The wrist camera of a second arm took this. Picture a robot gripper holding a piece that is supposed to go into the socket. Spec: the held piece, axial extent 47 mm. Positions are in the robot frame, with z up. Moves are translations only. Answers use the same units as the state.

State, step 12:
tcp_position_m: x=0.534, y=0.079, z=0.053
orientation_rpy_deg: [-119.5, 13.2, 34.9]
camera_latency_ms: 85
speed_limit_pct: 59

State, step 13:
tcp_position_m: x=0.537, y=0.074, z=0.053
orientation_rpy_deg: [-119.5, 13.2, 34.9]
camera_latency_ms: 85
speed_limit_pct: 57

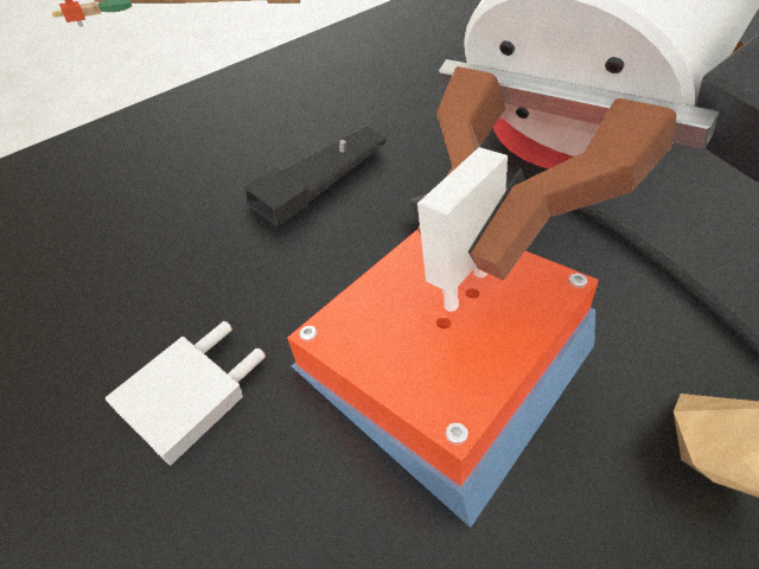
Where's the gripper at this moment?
x=0.537, y=0.074, z=0.053

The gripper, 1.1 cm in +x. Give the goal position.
x=0.548, y=0.074, z=0.053
